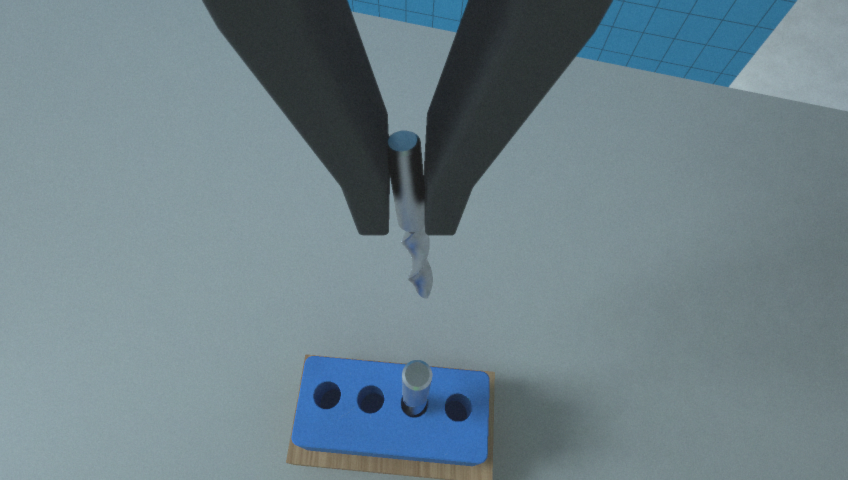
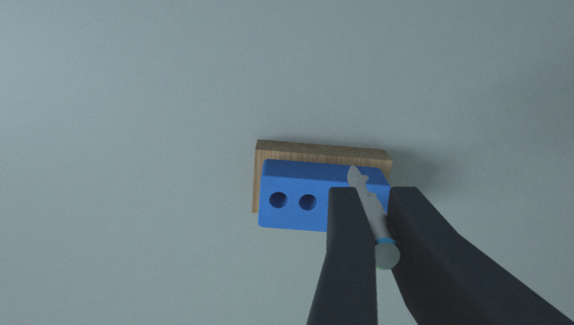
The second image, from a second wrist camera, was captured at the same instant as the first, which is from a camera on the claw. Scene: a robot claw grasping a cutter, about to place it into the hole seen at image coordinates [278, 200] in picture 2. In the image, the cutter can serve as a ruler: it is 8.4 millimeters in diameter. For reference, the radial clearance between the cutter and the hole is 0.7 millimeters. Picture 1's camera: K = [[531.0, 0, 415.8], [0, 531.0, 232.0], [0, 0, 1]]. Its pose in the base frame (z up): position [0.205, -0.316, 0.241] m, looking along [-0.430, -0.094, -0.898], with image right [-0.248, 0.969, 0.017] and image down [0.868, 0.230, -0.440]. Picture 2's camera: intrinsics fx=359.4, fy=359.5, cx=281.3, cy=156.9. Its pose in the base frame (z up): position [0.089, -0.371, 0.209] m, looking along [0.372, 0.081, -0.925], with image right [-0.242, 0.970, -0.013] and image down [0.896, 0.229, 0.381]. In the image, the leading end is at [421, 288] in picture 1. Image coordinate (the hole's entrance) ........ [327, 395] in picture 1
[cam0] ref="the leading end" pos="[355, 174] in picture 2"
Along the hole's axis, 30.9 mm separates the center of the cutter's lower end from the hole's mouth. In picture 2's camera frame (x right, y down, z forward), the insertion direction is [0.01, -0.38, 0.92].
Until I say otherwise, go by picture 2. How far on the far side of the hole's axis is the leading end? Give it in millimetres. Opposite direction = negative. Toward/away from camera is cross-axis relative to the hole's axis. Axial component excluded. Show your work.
Picture 2: leading end at [355, 174], hole at [278, 200]
Picture 1: leading end at [421, 288], hole at [327, 395]
Let g be the gap along the axis, d the offset away from picture 2's camera, and s the offset to the right in picture 2
s ≈ 37.8 mm
In picture 2 it looks -12.3 mm out along the axis: 0.49 g + 0.86 d - 0.17 s = -12.3
In picture 1 it looks 6.0 mm out along the axis: 0.21 g - 0.82 d - 0.54 s = 6.0
Solving: g = 30.7 mm, d = -24.3 mm
So: -24.3

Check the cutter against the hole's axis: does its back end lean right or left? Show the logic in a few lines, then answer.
Leading end at [355, 174]
50 mm back along its center line: [373, 221]
If it were straight, that would be at [386, 246]
The difference has a component of 10.9 px left
At about 3.5 px/mm, that's 10.9 / 3.5 = 3.1 mm
Its back end leans asin(3.1 / 50) = 4° that way, so its leading end points right
So: Left

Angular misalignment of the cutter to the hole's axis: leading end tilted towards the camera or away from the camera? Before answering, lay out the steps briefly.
If it were straight, the cutter would be seen about 27° from end-on
It's seen about 17° from end-on
Its back end leans 27 - 17 = 10° towards the camera, so its leading end points away from the camera
So: Away

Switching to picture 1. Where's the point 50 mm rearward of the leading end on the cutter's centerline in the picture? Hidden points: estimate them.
[409, 195]

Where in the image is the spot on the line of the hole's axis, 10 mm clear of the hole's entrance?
[323, 390]

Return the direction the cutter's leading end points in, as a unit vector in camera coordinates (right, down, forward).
[0.07, 0.58, 0.81]

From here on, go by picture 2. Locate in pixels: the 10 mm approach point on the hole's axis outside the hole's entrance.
[278, 209]

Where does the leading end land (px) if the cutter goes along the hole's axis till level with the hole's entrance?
[345, 148]

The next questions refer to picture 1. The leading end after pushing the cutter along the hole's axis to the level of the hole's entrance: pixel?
[419, 316]

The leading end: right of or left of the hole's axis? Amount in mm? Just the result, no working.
Right, 33.6 mm

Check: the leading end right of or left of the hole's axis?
Right
